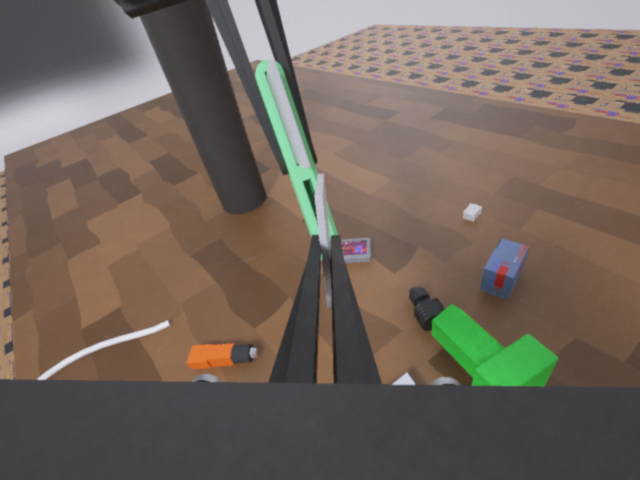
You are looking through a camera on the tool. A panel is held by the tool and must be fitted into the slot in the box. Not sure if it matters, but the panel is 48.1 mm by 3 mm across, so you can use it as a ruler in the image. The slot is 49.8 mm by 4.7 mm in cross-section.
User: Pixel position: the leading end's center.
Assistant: (325, 219)
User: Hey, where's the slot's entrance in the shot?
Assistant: (320, 220)
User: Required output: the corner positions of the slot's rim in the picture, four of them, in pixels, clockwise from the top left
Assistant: (302, 181), (310, 178), (337, 256), (330, 259)
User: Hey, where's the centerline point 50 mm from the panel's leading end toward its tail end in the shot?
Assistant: (325, 254)
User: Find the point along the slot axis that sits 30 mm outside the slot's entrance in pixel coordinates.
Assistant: (330, 233)
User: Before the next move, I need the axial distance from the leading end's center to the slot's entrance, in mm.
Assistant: 18.8 mm
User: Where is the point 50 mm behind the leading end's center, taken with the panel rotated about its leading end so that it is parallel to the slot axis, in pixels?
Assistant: (347, 247)
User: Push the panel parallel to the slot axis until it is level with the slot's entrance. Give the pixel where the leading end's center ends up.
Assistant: (319, 212)
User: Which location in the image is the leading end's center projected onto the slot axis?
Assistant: (326, 228)
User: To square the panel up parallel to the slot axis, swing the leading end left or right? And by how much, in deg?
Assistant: left, 10.3°
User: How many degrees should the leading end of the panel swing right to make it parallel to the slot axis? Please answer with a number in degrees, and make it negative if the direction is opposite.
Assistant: -10.3
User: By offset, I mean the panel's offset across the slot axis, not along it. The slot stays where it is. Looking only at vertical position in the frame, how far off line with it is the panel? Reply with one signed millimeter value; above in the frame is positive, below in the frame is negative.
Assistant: +5.0 mm
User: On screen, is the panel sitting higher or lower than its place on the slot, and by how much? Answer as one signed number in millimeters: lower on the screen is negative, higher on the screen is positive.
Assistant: +5.0 mm
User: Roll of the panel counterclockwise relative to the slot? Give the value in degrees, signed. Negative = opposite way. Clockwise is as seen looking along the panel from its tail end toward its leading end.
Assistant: -12.4
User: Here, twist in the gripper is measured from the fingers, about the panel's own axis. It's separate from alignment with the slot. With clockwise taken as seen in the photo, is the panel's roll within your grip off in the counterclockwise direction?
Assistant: Yes
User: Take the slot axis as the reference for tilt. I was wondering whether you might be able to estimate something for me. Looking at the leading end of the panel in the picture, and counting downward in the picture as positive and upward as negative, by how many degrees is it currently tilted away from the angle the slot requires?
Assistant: -3.5°
